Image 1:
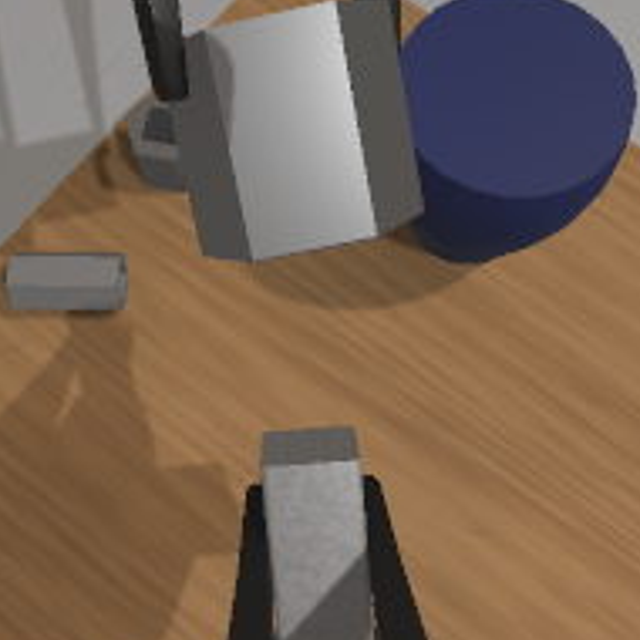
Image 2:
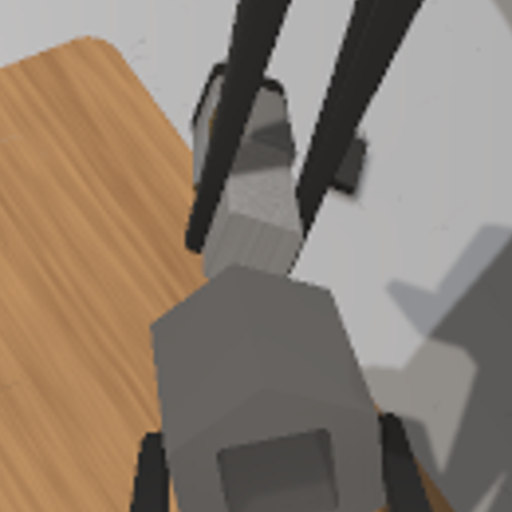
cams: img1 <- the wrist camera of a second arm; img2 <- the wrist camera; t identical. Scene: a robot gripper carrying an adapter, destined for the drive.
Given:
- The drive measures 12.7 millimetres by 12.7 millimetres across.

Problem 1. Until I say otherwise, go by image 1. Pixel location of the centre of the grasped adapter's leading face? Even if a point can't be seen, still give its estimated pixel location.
[312, 235]

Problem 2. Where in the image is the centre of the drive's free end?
[308, 445]

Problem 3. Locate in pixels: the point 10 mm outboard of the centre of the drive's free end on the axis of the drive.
[302, 372]

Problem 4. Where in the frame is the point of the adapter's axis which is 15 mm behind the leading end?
[288, 114]

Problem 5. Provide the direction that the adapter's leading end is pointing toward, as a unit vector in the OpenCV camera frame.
[0.20, 0.95, 0.22]

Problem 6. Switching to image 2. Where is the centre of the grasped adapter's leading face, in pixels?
[247, 347]

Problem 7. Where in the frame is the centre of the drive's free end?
[253, 256]

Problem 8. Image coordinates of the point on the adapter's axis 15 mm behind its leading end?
[264, 420]

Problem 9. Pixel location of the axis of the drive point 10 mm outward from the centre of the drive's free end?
[256, 288]

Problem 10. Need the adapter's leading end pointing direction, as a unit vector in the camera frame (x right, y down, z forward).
[-0.11, -0.51, 0.85]

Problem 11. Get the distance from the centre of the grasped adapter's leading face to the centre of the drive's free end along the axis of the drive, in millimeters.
27.7

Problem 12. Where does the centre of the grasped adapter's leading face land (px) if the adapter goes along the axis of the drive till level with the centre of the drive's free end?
[239, 247]

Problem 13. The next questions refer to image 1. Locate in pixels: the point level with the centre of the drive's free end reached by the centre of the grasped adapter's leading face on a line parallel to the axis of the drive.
[329, 445]

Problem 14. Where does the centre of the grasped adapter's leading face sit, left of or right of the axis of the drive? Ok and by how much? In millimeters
2.7 mm right

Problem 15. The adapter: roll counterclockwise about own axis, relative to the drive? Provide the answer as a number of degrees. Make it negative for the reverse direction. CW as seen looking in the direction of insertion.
29.8

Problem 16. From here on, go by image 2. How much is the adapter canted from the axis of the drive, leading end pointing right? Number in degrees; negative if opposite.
-5.6

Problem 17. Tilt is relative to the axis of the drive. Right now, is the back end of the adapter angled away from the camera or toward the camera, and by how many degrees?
Away from the camera, 3.0 degrees
